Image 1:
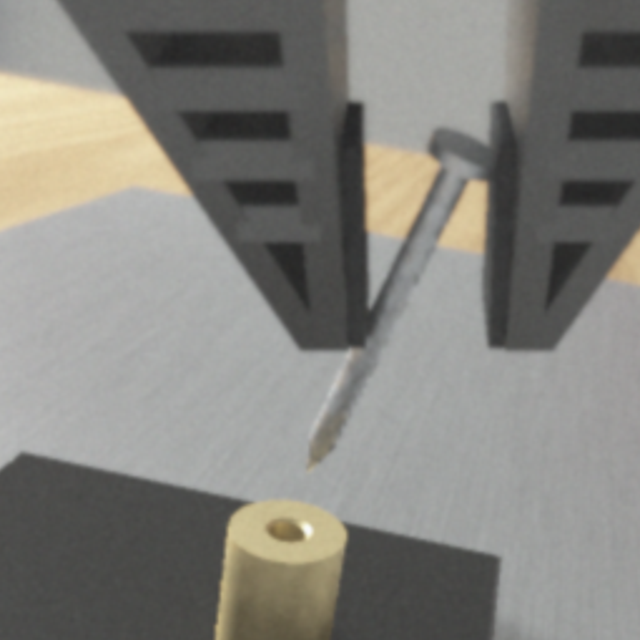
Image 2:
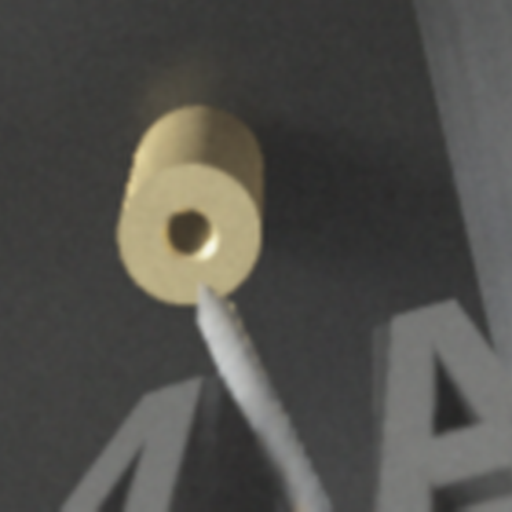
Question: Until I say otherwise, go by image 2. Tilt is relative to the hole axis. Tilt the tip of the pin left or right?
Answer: Right
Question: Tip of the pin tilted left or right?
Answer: Left
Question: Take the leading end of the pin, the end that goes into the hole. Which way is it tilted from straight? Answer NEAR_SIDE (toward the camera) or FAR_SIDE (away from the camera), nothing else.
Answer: NEAR_SIDE
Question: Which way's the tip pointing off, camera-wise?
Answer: Toward the camera.
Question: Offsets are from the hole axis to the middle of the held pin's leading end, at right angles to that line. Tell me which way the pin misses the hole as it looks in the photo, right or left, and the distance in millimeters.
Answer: Right, 1 millimeter
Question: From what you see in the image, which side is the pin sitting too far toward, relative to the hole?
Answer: The right
